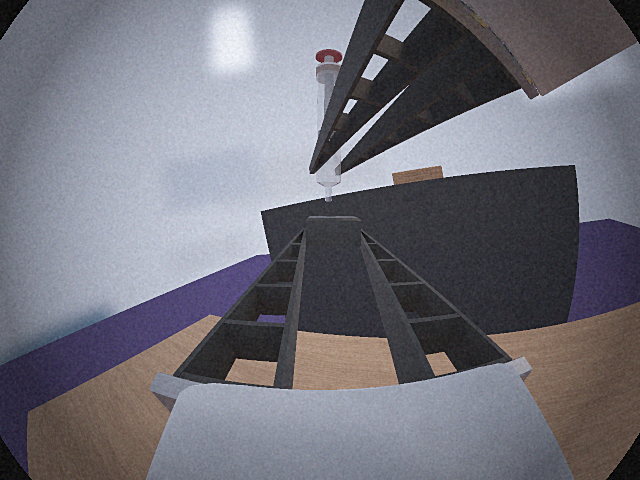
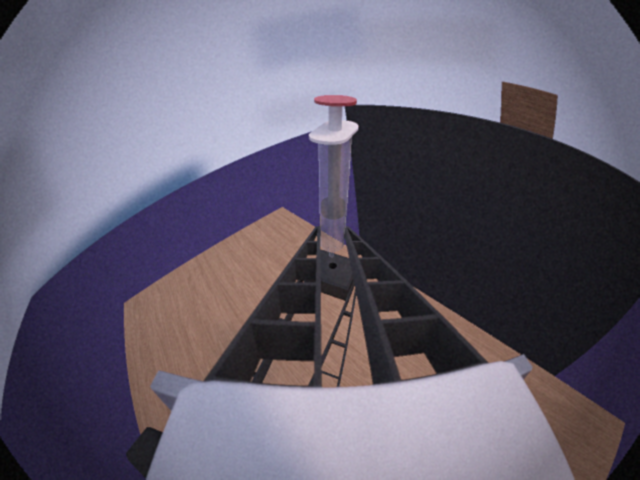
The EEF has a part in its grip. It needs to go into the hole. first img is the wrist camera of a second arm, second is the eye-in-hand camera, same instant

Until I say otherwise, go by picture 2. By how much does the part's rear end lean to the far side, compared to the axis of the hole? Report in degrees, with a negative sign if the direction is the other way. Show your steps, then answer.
Tip at (331, 255)
50 mm back along its center line: (333, 196)
If it were straight, that would be at (334, 194)
The difference has a component of 2.7 px to the near side
At about 0.94 px/mm, that's 2.7 / 0.94 = 2.9 mm
Its rear end leans asin(2.9 / 50) = 3° that way, so its tip points to the far side
So: -3
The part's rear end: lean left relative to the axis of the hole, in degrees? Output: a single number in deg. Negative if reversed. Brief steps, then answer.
Tip at (331, 255)
50 mm back along its center line: (333, 196)
If it were straight, that would be at (334, 194)
The difference has a component of 0.7 px left
At about 1.79 px/mm, that's 0.7 / 1.79 = 0.4 mm
Its rear end leans asin(0.4 / 50) = 0° that way
So: 0
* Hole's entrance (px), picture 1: (330, 216)
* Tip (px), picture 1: (328, 201)
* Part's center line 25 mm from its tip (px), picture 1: (328, 162)
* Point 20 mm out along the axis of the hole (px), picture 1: (330, 185)
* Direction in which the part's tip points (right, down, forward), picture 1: [-0.01, 0.98, 0.20]
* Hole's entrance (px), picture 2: (332, 265)
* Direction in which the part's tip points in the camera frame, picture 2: [0.02, 0.70, 0.72]
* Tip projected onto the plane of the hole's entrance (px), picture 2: (331, 264)
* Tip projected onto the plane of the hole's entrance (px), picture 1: (328, 216)
